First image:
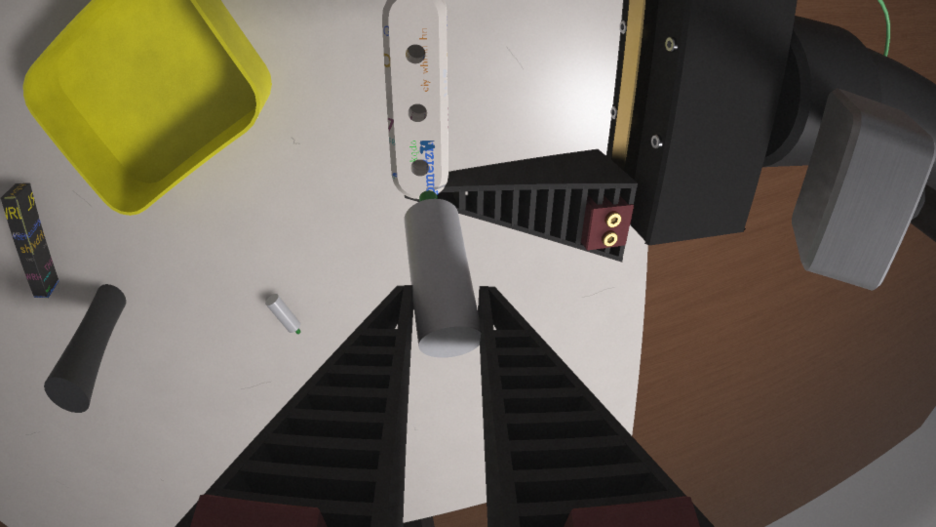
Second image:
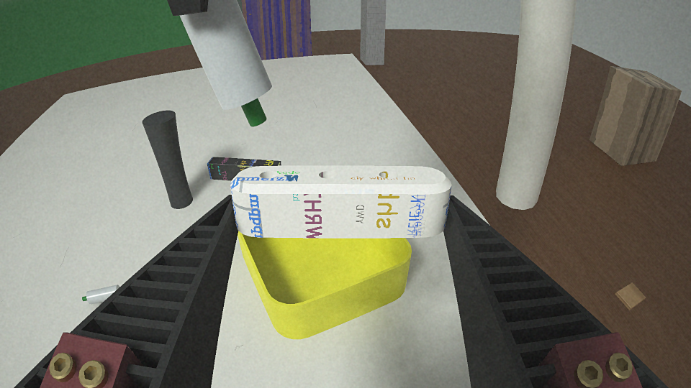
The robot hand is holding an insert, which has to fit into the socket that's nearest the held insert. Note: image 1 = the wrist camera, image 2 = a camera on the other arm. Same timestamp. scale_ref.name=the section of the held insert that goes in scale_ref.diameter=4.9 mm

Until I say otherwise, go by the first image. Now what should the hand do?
Swing the insert's back end 10° left and 17° closer to the camera, pivoting on its tip. Shift the insert 3.2 mm left and 0.7 mm closer to the camera. Then slide it straight in.

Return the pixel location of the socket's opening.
[419, 167]

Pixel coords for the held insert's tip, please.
[428, 196]

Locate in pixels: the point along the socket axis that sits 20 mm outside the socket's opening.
[415, 199]

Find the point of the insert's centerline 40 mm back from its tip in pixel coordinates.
[448, 325]

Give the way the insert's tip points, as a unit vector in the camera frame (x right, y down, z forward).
[-0.16, -0.79, 0.59]

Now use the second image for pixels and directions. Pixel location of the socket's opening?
[268, 174]

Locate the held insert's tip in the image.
[258, 122]

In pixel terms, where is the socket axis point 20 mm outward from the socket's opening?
[264, 106]

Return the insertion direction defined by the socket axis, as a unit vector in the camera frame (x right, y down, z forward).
[-0.01, 0.90, 0.44]

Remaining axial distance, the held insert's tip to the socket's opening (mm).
16.5 mm

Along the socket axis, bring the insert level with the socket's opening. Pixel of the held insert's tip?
[263, 179]

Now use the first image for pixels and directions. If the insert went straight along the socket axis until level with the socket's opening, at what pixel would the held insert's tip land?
[430, 171]

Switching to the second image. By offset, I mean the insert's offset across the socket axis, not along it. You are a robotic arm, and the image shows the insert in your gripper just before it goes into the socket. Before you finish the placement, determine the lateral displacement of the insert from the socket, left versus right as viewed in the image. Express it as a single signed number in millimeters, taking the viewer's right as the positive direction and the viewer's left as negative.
-1.7 mm

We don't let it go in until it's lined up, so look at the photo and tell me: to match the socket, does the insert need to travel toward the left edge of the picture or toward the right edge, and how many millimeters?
Toward the right edge, 1.7 mm
